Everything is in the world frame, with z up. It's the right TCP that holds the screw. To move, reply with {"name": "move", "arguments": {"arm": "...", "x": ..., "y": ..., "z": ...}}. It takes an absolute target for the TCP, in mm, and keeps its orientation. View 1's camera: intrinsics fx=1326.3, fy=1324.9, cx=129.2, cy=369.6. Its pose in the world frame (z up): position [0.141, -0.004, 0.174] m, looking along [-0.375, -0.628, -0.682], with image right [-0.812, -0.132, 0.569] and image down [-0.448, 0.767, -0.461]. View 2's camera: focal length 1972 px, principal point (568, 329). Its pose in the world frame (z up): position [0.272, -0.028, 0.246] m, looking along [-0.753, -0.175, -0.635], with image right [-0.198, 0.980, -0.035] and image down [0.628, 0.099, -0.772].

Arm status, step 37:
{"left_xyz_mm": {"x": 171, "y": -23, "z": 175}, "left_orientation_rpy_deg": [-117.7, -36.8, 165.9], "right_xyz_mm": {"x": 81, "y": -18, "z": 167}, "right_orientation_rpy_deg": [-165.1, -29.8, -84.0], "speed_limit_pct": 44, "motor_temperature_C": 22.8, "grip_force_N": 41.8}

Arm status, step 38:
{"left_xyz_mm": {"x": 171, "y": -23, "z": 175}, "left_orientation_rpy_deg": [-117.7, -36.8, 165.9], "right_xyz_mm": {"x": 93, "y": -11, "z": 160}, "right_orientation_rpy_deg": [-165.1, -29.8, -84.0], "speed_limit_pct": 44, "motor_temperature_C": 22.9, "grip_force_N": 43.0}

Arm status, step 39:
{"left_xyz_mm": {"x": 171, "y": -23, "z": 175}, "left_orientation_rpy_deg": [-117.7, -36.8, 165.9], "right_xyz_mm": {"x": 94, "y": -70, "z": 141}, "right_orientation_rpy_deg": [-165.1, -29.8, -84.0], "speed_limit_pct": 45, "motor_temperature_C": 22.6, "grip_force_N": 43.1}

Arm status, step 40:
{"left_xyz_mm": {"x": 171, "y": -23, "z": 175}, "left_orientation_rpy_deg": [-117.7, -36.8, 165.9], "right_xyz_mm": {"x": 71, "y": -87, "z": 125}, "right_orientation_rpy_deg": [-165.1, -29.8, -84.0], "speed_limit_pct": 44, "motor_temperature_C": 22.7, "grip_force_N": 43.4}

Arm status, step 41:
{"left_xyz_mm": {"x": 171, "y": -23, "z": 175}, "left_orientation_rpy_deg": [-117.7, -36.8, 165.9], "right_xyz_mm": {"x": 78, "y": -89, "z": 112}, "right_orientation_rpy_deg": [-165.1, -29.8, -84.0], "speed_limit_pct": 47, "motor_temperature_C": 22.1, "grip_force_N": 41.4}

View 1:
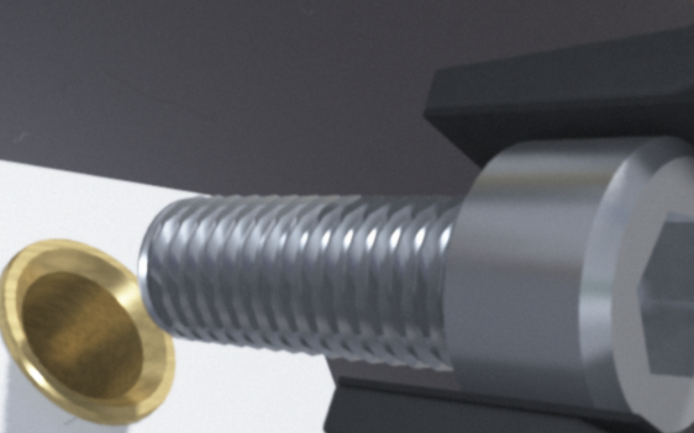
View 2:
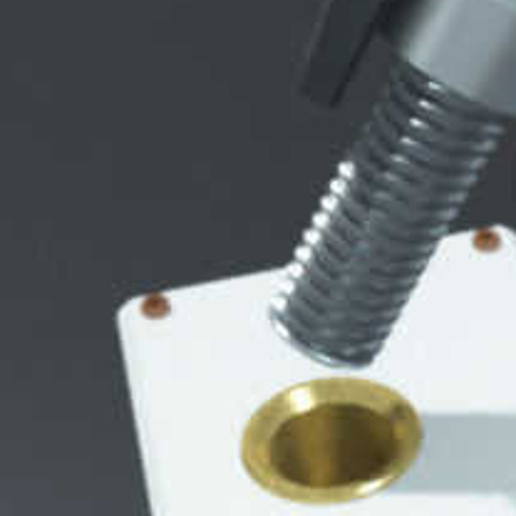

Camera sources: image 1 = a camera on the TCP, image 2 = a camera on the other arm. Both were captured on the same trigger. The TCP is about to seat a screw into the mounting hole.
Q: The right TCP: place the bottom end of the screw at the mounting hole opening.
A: {"name": "move", "arguments": {"arm": "right", "x": 80, "y": -89, "z": 97}}

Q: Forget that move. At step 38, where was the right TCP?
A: {"x": 93, "y": -11, "z": 160}
